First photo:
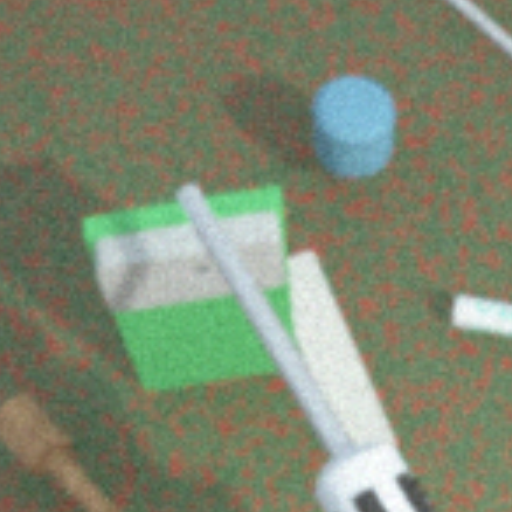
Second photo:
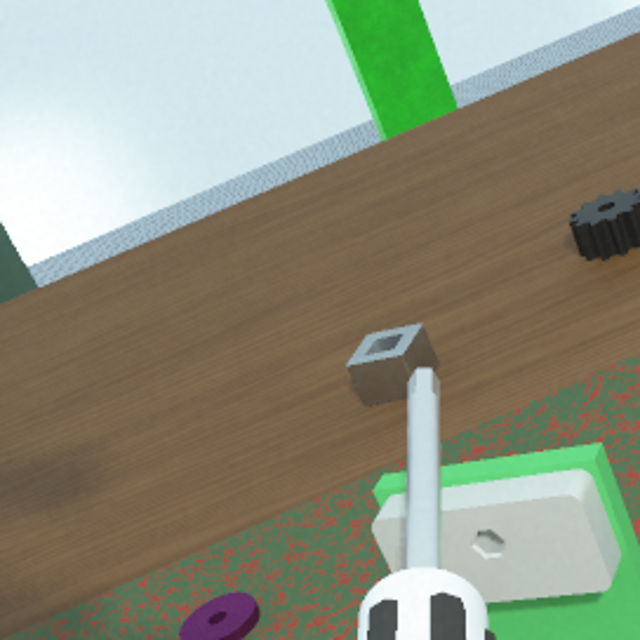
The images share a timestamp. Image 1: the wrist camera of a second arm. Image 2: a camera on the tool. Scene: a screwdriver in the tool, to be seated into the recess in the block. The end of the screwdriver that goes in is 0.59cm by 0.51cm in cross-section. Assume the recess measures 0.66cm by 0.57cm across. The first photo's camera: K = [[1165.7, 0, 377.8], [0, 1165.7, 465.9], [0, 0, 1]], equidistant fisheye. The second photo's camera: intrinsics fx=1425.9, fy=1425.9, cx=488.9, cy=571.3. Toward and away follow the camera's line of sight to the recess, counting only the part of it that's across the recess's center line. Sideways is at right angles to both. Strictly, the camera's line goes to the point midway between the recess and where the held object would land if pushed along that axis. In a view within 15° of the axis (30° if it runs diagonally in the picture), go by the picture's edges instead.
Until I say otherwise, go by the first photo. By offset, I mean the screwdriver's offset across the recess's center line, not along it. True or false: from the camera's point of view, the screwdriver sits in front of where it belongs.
True
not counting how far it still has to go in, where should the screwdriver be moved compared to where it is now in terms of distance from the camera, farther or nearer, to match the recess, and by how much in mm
farther, 40.7 mm
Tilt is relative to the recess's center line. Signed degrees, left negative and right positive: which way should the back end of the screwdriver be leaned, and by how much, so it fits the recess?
-20°
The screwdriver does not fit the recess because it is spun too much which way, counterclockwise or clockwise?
clockwise
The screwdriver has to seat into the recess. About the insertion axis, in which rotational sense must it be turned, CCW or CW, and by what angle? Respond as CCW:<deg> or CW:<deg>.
CCW:21
